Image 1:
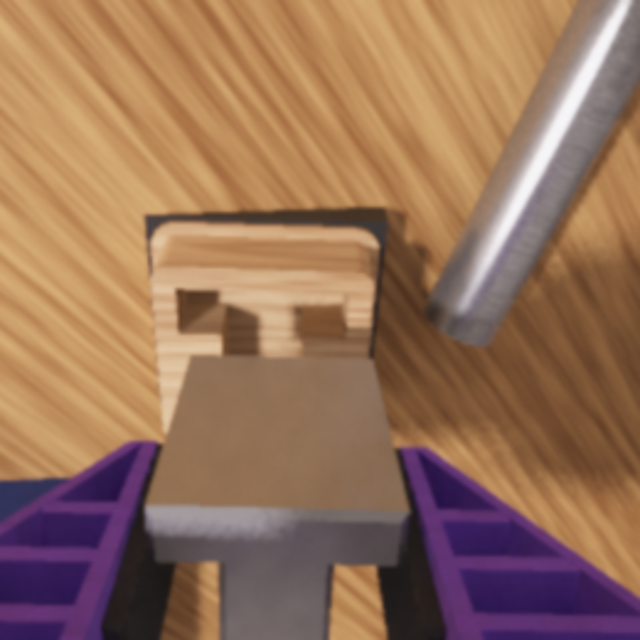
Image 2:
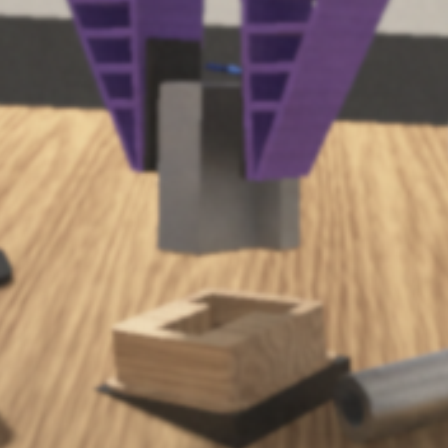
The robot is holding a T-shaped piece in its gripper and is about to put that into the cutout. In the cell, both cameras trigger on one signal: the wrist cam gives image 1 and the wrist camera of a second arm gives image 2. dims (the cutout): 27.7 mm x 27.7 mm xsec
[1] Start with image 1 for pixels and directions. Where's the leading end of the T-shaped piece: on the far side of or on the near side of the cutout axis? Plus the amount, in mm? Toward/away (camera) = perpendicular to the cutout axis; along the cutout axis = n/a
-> 1.9 mm to the far side
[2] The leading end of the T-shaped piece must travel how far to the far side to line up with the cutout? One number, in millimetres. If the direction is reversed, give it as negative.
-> -1.9
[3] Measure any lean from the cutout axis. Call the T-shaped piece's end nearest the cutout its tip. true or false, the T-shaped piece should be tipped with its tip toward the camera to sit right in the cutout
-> true
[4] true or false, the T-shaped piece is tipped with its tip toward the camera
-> false
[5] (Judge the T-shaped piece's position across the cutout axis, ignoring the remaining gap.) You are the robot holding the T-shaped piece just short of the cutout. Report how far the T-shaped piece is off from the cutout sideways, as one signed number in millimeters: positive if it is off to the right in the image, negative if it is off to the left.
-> +3.5 mm
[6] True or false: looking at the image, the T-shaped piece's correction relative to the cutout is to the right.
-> False
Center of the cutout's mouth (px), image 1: (261, 363)
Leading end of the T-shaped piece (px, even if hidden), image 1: (279, 432)
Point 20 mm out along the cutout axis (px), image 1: (255, 440)
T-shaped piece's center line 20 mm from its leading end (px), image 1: (277, 514)
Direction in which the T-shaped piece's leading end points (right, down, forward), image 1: [-0.01, -0.41, 0.91]
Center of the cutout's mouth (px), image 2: (217, 314)
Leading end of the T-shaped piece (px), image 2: (217, 249)
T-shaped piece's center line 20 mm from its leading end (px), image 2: (218, 158)
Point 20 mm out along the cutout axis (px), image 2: (209, 226)
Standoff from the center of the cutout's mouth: 15.5 mm
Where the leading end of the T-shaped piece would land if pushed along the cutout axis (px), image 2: (223, 319)
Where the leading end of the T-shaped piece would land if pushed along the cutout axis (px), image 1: (282, 373)
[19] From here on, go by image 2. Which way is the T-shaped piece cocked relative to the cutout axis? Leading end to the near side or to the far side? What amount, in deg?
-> 6 deg to the near side
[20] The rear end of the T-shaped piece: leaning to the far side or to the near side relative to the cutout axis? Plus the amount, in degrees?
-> 6 deg to the far side
